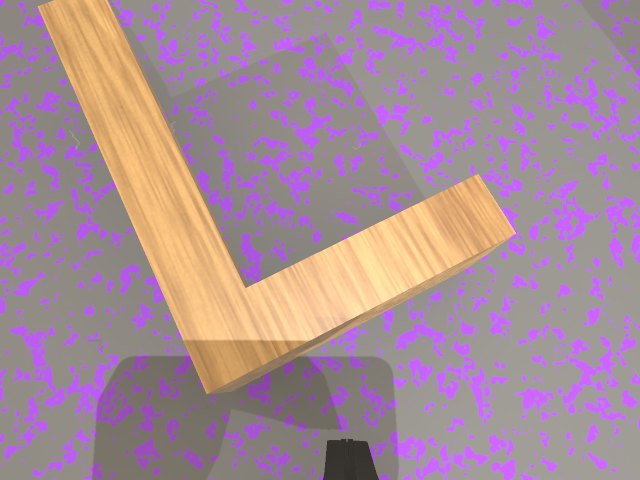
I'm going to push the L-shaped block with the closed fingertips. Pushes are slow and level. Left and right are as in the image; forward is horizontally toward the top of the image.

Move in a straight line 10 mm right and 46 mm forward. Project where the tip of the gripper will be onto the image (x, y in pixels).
[381, 264]

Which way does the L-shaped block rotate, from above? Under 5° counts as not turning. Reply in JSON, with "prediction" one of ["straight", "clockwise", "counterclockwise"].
{"prediction": "counterclockwise"}

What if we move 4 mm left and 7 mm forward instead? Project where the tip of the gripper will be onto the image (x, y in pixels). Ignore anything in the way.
[330, 418]

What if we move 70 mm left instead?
[50, 450]

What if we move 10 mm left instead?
[302, 450]
